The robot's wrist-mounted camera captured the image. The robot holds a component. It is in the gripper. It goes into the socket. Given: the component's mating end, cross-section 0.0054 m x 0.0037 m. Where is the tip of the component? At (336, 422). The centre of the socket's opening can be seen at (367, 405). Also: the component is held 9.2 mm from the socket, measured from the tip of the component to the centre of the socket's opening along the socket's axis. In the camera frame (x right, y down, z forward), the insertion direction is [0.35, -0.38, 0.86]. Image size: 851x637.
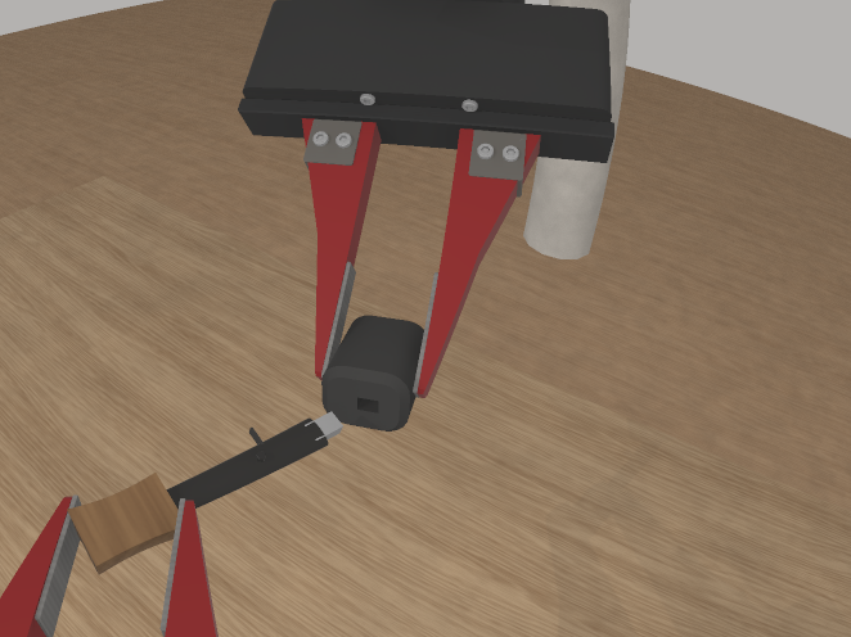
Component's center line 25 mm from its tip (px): (258, 462)
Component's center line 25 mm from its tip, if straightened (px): (304, 486)

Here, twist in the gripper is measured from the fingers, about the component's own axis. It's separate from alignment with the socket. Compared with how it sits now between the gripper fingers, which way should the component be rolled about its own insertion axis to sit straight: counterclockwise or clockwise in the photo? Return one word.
counterclockwise

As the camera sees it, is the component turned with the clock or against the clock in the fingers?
with
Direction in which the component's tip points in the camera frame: [0.80, -0.26, 0.53]
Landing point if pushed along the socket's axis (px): (346, 401)

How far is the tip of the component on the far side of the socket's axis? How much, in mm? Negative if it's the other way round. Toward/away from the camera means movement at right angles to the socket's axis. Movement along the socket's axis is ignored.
1.9

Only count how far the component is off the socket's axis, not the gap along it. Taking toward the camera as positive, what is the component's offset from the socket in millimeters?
-1.9 mm

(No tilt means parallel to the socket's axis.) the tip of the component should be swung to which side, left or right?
left

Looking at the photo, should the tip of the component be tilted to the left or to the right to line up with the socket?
To the left.

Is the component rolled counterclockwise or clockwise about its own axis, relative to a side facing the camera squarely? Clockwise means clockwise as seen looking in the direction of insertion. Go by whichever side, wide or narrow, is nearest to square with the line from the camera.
Counterclockwise
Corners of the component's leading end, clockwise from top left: (331, 411), (343, 426), (340, 432), (328, 418)

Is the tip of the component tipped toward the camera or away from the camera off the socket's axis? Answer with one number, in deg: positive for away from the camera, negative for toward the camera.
-12

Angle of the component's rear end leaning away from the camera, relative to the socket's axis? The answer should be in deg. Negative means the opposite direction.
12
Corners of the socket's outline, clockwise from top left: (357, 397), (378, 401), (378, 413), (357, 409)

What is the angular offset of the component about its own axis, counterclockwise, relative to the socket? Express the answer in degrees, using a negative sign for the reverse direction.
-22
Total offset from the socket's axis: 6.2 mm
